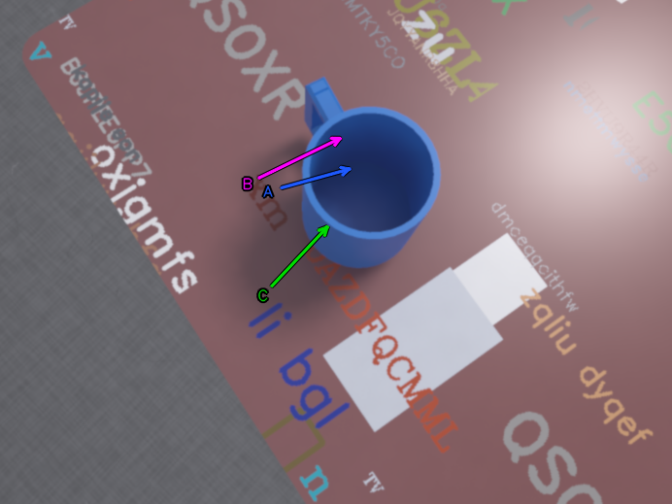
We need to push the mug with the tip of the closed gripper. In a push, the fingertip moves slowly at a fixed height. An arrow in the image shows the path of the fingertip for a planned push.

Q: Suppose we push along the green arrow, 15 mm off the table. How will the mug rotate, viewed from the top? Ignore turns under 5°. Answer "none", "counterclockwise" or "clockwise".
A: none
